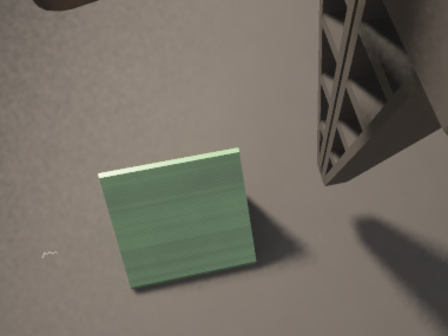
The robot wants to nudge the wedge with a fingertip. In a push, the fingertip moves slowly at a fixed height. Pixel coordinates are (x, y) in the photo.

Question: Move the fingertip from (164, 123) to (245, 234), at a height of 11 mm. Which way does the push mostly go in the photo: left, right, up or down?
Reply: down

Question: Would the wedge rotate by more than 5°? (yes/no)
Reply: yes
